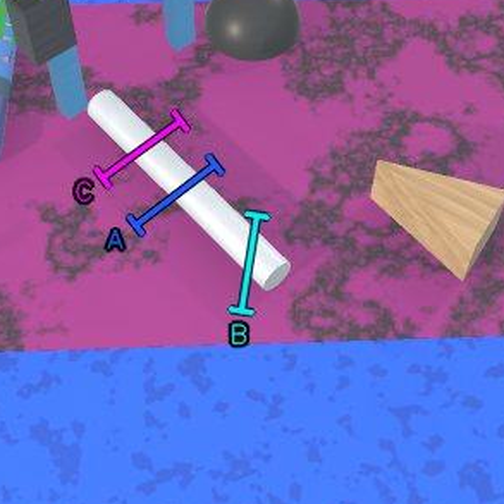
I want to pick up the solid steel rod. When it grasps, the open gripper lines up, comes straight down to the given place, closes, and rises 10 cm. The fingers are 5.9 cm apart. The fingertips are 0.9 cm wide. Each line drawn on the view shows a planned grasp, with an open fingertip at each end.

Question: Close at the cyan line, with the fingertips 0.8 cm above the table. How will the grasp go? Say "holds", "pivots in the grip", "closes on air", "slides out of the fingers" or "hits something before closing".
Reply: pivots in the grip
